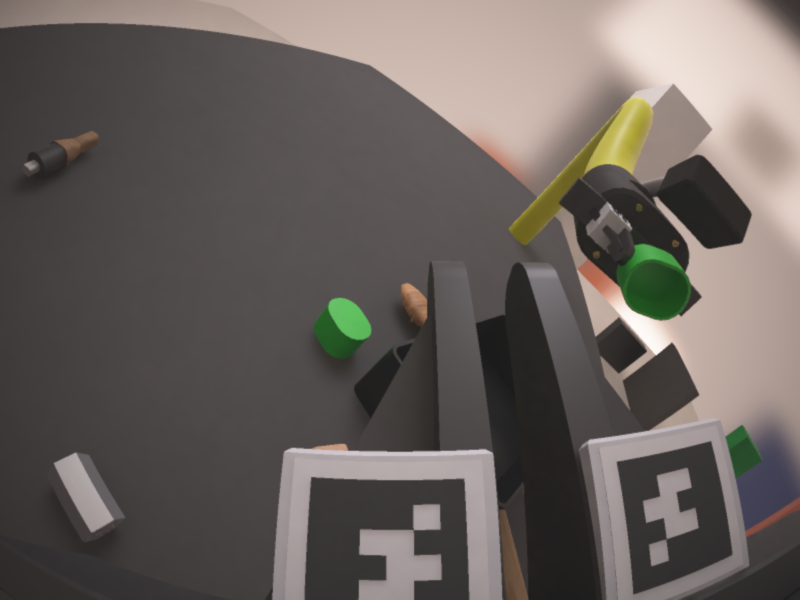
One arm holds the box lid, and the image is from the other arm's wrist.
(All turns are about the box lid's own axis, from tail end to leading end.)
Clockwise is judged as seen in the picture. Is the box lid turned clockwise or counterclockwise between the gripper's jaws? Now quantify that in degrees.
counterclockwise, 23°
